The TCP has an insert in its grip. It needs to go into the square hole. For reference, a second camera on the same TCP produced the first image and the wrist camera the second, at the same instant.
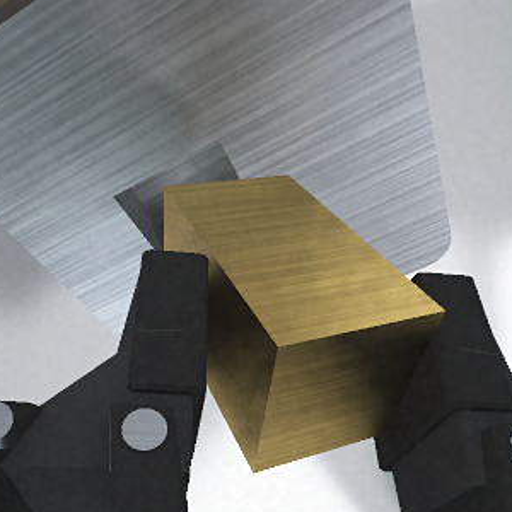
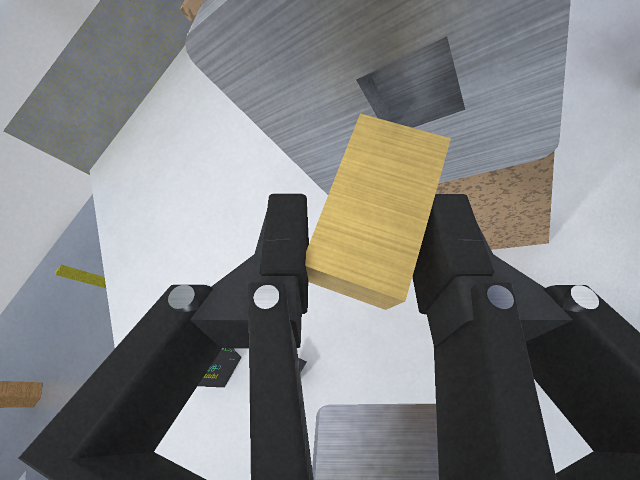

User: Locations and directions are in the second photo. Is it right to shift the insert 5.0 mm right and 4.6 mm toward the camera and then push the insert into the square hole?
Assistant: Not yet. Swing the insert's back end 16° right and 4° toward the camera, pivoting on its tip. Twist it 33° counterclockwise, as seen from its back end. Then make that move, and guide it straight in.
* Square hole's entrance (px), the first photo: (193, 213)
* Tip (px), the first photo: (223, 240)
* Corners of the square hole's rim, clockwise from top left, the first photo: (113, 196), (218, 139), (266, 229), (173, 273)
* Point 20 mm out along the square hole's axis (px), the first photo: (203, 275)
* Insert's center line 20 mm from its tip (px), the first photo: (271, 302)
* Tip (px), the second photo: (395, 152)
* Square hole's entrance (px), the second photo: (412, 95)
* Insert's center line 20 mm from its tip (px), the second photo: (374, 214)
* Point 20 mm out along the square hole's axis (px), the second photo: (413, 148)
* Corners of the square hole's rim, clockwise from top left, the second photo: (355, 79), (447, 36), (465, 109), (387, 136)
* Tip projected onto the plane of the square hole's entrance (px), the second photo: (395, 110)
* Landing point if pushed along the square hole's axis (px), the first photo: (213, 190)
